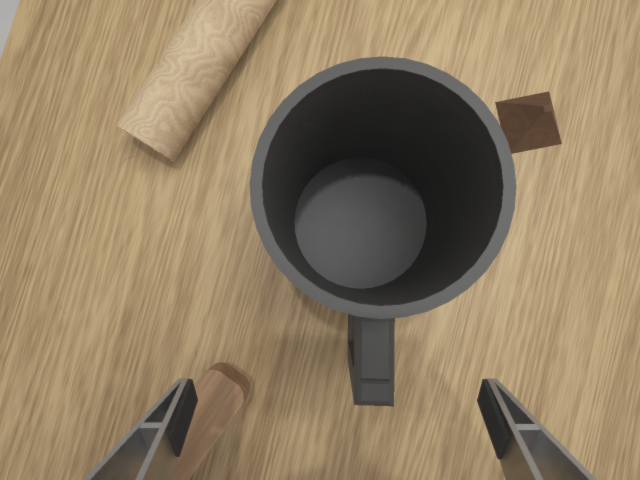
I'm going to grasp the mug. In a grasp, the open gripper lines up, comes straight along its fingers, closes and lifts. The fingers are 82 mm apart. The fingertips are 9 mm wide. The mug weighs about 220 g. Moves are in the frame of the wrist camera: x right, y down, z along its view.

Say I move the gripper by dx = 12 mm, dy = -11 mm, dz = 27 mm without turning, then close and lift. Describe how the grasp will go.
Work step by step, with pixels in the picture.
Open fingertips: (251, 332) and (483, 331)
Their height above the table: 63 mm
Way in: clear.
The fingers overlap it by 28 mm from their tips.
Width at the pads: 11 mm
Once gripped, the pads press on it head-on.
Weight: about 220 g
Center of mass: (365, 227)
The pads can hold that.
Answer: It's held firmly, and lifts cleanly.

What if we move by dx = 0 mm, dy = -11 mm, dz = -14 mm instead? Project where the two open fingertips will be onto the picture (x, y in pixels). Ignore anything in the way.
(178, 366) and (501, 366)

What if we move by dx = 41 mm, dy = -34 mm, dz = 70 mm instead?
(330, 261) and (510, 259)
